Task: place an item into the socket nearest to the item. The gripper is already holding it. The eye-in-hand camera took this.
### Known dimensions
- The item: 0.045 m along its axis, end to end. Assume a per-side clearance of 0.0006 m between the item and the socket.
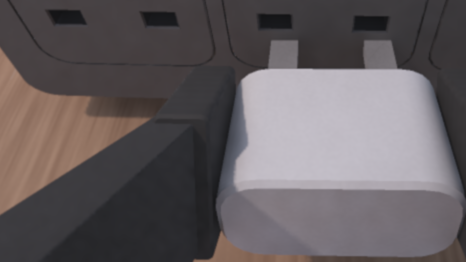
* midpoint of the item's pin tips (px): (330, 45)
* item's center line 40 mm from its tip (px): (338, 198)
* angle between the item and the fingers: 24 deg
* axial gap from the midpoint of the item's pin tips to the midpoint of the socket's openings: 0.6 mm
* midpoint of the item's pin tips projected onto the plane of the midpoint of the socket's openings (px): (330, 43)
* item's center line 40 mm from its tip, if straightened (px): (334, 221)
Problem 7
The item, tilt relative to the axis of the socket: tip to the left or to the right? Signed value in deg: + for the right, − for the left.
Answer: -1
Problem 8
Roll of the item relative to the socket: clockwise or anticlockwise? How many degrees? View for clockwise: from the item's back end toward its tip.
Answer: anticlockwise, 1 deg
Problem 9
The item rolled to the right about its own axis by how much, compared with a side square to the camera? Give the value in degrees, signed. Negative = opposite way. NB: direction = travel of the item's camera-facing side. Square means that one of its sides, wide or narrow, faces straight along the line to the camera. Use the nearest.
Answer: 3
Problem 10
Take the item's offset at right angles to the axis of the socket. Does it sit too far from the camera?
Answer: Yes.
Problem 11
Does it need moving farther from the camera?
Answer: No.
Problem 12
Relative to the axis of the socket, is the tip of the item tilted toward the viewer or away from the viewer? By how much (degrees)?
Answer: away, 12 deg
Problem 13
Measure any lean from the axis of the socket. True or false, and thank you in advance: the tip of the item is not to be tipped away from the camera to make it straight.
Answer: True
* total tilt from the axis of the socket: 12 deg
